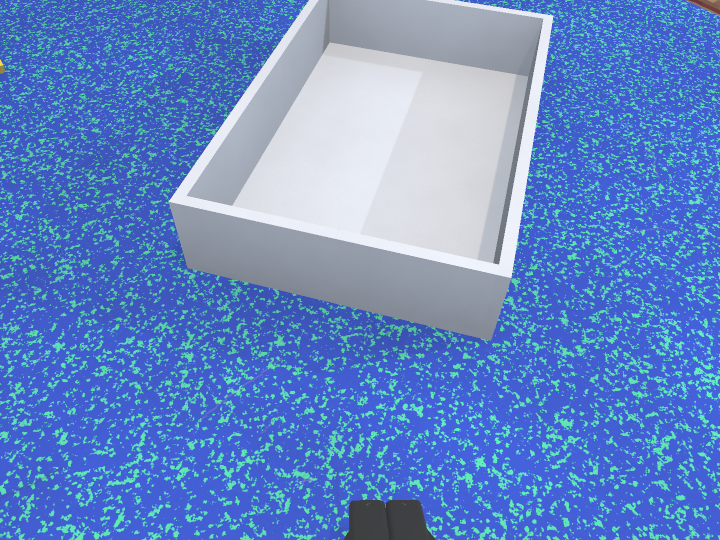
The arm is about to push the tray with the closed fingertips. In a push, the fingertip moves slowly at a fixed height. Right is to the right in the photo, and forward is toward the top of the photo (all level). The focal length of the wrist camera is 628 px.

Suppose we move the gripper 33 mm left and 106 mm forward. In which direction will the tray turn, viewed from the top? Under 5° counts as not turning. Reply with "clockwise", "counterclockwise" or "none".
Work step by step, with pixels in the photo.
The push goes from [384, 517] to [279, 198].
In the photo, it goes mostly up.
The center of mass is at [390, 139]. Projected to the push's height, it's at [392, 119].
The push's line passes left of the center of mass.
Pushing up, left of the center of mass, turns it clockwise.
Answer: clockwise
